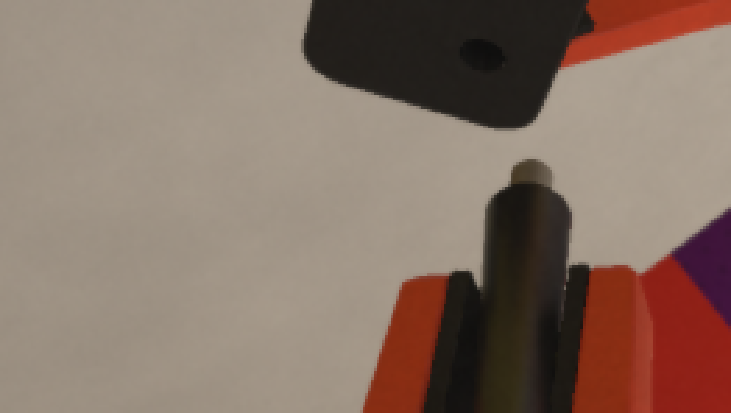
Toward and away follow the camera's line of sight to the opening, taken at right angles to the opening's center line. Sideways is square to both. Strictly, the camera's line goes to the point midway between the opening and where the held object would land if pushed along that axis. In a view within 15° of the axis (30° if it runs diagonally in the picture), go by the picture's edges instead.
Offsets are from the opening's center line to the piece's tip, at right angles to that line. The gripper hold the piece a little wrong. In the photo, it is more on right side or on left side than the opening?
Right side
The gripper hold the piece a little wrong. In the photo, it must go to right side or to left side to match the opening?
Left side
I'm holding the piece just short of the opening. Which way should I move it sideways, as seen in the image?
Left.
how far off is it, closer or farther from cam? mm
farther, 5.6 mm
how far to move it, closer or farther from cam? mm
closer, 5.6 mm
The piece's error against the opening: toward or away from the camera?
Away
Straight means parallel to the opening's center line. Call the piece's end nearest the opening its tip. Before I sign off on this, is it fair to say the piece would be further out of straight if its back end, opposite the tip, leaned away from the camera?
No
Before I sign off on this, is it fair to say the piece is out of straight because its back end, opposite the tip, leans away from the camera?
No
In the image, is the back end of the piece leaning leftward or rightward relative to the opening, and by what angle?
Rightward, 2°
